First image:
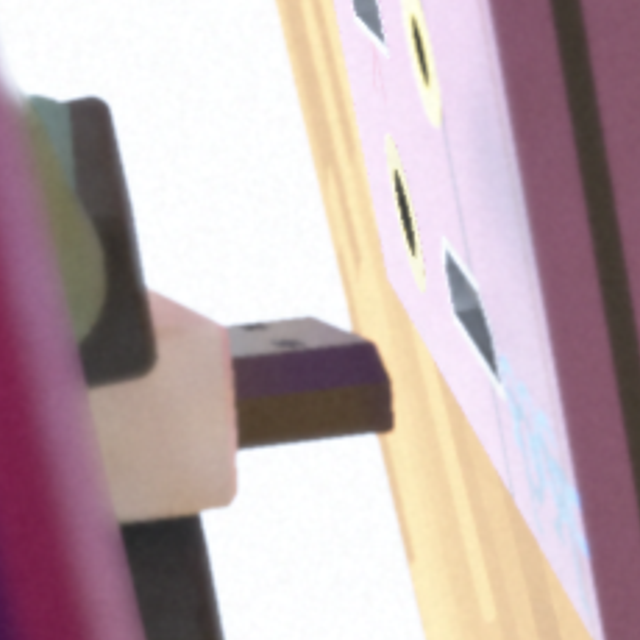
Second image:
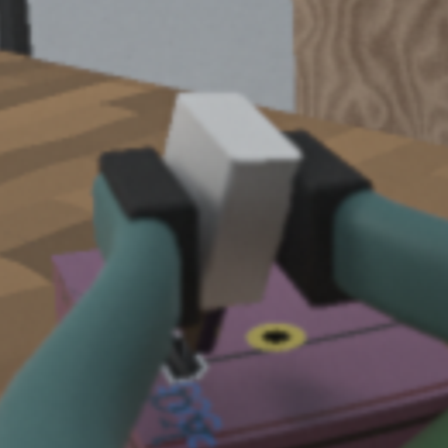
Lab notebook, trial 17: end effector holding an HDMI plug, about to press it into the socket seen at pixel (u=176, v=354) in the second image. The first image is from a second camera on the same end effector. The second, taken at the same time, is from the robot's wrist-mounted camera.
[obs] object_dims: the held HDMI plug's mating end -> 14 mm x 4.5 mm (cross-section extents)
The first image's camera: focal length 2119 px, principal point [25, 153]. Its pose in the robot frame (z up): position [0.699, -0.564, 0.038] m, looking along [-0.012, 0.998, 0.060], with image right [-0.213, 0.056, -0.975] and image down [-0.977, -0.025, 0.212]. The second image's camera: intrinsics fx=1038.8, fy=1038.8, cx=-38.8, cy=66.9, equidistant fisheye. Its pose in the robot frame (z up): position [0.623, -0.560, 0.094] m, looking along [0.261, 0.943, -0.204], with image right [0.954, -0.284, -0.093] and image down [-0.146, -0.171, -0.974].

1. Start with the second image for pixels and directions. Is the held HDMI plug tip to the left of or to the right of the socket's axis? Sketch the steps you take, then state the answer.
Tip at [188, 323], socket at [176, 354]
Gap along the axis ≈ 7.9 mm
Pushed straight in, it lands at [189, 373]
Its miss has a component of 12.5 px to the right
Scale that way ≈ 7.09 px/mm
Offset = 12.5 / 7.09 = 1.8 mm
Answer: right

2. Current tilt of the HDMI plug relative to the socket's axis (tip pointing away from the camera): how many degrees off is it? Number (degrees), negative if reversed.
10

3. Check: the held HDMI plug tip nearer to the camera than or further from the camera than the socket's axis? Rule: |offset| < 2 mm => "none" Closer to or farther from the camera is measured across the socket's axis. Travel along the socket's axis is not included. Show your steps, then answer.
The second image: tip at [188, 323], socket at [176, 354]
The first image: tip at [348, 366], socket at [469, 308]
Let g be the gap along the axis, d the offset away from the second image's camera, and s the offset to the right in the second image
s ≈ 1.8 mm
In the second image it looks 4.2 mm out along the axis: 0.88 g + 0.48 d = 4.2
In the first image it looks 1.8 mm across the axis (down is positive): -0.57 d - 0.82 s = 1.8
Solving: g = 7.9 mm, d = -5.7 mm
Answer: nearer

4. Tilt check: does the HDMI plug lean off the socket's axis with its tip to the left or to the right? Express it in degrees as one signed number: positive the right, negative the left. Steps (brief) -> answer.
Tip at [188, 323]
30 mm back along its center line: [237, 125]
If it were straight, that would be at [182, 108]
The difference has a component of 52.4 px to the right
At about 8.02 px/mm, that's 52.4 / 8.02 = 6.5 mm
Its back end leans asin(6.5 / 30) = 13° that way, so its tip points to the left
Answer: -13

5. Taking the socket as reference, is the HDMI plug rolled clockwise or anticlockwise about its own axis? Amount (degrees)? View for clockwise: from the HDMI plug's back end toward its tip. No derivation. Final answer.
7 deg anticlockwise
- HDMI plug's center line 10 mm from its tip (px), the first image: [171, 387]
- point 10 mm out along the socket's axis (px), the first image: [297, 344]
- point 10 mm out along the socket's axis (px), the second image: [175, 292]
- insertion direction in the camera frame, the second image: [0.09, 0.97, 0.20]
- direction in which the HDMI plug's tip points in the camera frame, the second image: [-0.09, 0.91, 0.40]
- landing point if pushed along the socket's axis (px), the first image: [489, 337]
